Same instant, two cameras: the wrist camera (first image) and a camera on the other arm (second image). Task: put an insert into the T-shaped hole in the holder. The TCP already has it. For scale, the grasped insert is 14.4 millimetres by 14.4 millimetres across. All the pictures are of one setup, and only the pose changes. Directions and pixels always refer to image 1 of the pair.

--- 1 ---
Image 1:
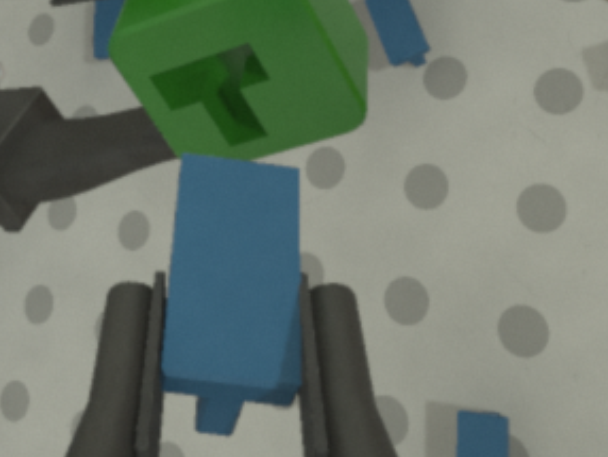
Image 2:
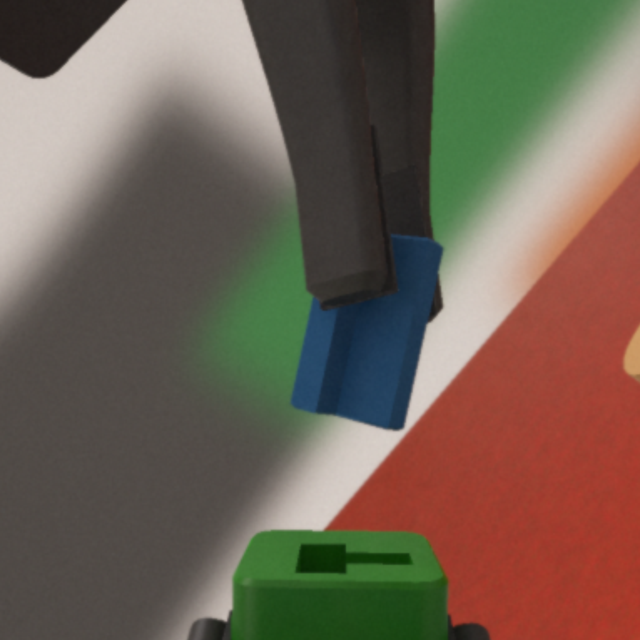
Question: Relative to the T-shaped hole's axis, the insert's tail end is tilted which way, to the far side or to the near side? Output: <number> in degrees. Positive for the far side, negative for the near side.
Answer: 10
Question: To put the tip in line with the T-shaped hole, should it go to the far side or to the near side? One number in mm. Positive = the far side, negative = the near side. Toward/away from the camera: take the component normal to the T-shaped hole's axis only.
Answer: 2.6

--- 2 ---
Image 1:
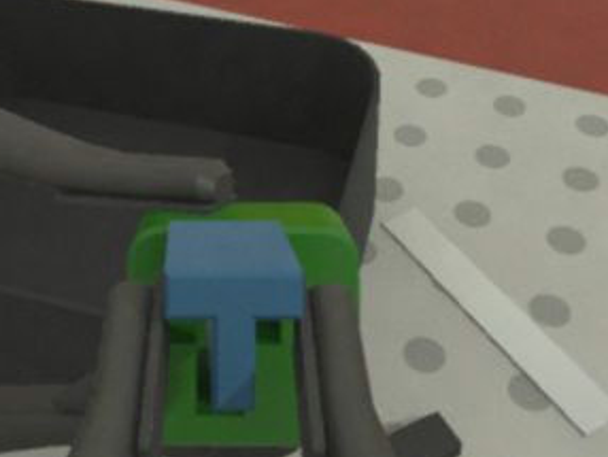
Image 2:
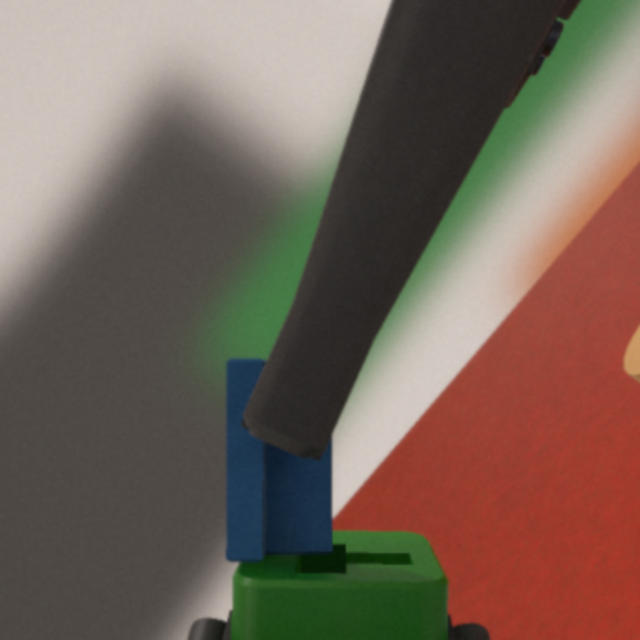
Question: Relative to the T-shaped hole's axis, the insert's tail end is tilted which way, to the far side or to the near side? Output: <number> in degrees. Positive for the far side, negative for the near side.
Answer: -1
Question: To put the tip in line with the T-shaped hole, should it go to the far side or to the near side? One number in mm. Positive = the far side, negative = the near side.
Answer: 10.5

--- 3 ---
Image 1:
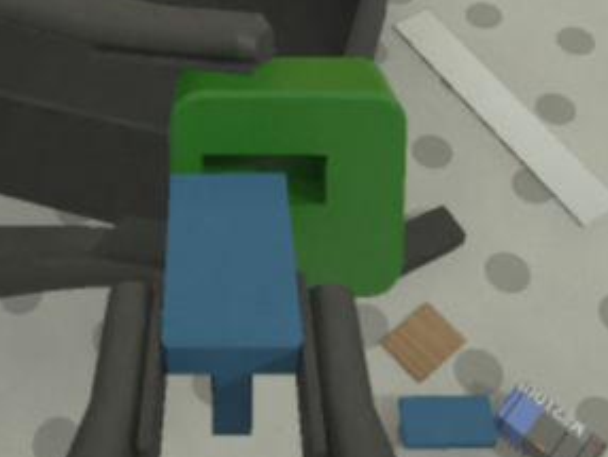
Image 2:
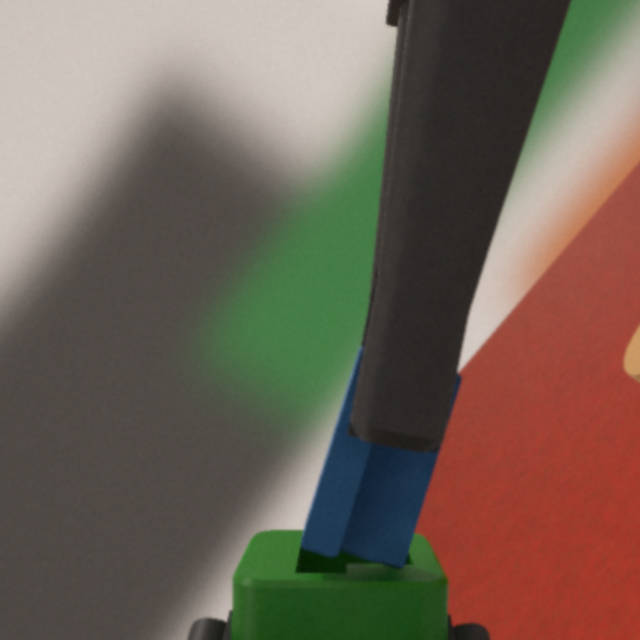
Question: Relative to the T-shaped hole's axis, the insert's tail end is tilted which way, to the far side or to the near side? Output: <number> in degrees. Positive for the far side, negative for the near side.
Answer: 16
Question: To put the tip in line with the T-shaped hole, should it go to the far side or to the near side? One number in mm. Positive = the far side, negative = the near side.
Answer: 0.8
